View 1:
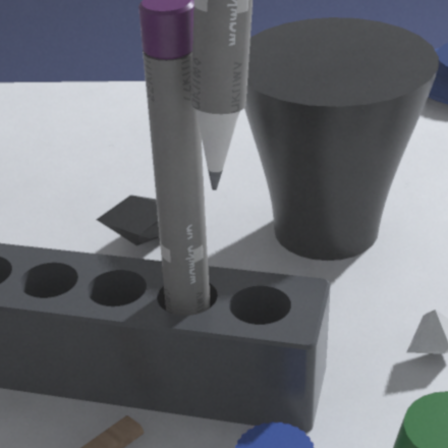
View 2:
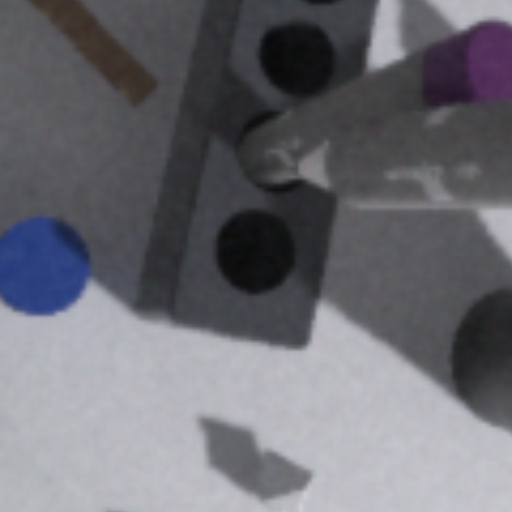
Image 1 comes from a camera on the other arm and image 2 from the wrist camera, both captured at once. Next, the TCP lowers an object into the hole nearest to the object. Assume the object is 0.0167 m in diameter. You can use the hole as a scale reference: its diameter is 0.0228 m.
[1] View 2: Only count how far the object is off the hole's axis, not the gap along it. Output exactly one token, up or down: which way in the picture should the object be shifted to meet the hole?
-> down
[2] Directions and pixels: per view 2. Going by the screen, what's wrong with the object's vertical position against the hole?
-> It's high
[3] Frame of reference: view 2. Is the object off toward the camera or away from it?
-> toward
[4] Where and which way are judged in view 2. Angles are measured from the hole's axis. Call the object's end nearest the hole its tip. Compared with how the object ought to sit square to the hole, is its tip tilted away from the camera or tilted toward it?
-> Toward it
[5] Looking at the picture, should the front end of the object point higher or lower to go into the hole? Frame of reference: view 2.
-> lower
